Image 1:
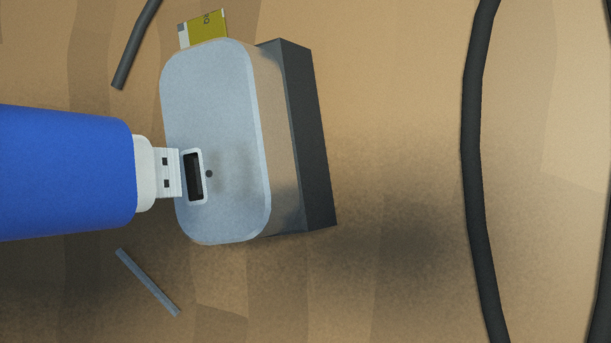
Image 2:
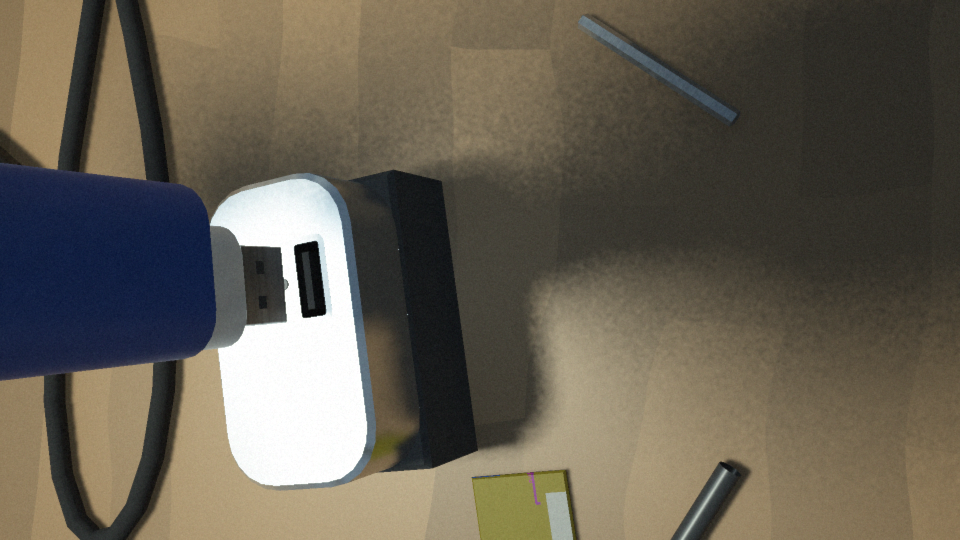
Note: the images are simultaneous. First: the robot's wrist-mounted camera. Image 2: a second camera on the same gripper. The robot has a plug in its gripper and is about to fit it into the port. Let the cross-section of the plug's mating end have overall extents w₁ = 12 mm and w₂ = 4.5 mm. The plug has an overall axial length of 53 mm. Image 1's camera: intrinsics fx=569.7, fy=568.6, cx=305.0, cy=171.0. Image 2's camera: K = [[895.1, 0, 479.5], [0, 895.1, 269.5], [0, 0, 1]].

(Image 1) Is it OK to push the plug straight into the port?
Not yet. Turn the plug 3.1 deg anticlockwise, as seen from its tail end. Move the plug 1 mm toward the bottom of the picture and 1 mm further from the camera. Then slide it straight in.
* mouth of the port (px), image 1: [193, 176]
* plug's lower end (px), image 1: [173, 173]
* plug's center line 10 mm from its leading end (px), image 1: [145, 173]
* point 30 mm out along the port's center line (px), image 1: [104, 179]
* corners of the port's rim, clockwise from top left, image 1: [182, 154], [197, 151], [204, 199], [189, 201]
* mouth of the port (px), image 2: [309, 279]
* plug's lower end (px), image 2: [273, 285]
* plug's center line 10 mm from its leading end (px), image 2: [230, 286]
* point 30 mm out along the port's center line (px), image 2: [179, 277]
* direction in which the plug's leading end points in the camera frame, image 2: [0.44, 0.00, 0.90]
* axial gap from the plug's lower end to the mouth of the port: 9 mm
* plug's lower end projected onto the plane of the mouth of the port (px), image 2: [306, 285]
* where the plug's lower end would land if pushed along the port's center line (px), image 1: [195, 172]
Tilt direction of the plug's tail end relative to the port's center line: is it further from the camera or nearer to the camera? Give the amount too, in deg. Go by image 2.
1.3 deg further
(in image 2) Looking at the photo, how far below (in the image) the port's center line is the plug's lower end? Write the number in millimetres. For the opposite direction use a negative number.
+1
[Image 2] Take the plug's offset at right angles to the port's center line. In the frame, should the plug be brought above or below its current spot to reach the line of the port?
Above
